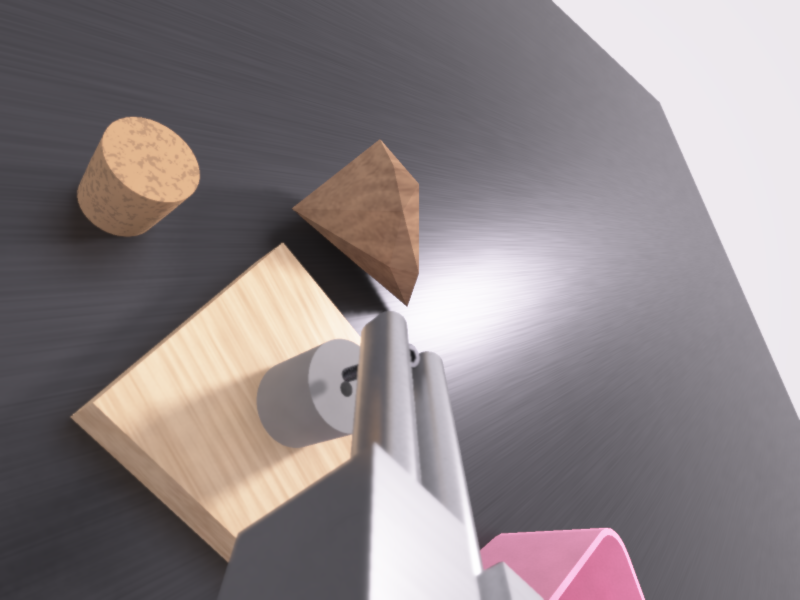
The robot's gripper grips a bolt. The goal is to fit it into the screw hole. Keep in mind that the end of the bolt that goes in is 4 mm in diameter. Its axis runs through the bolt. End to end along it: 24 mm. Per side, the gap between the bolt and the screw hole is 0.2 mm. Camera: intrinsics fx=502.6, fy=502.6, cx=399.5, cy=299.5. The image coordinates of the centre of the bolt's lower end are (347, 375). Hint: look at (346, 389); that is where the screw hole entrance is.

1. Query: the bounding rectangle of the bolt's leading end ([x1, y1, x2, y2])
[341, 367, 352, 382]
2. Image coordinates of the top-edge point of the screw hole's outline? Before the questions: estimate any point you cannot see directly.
(343, 381)
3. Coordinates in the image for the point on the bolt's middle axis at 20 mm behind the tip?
(398, 359)
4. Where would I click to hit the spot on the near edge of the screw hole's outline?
(340, 391)
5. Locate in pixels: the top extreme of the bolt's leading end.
(344, 367)
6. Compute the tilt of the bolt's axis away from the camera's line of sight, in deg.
40°
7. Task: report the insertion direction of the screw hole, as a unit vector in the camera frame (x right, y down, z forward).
[-0.71, 0.33, 0.62]
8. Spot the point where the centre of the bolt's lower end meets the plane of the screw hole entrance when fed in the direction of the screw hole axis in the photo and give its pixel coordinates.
(337, 378)
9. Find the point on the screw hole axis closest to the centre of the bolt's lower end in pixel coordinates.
(355, 385)
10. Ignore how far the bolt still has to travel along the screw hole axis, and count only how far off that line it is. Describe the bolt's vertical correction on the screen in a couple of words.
Move it down
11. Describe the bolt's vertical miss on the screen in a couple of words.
Too far up
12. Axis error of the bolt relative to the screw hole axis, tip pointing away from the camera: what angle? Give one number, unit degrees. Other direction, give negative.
+3
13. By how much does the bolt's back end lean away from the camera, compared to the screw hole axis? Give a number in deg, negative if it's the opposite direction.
-3
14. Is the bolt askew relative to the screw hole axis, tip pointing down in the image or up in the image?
up
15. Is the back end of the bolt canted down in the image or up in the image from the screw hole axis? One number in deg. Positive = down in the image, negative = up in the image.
+2
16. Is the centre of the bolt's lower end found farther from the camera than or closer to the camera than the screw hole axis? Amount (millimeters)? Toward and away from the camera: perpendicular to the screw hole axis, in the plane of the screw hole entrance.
closer, 1.7 mm
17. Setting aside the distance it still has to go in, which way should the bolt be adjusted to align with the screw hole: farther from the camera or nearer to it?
Farther
